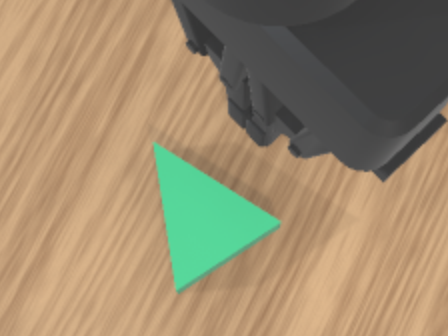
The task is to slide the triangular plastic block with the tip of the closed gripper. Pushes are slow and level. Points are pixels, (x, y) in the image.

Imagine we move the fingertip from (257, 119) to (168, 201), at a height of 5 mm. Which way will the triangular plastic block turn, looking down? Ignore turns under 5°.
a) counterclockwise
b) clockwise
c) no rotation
a
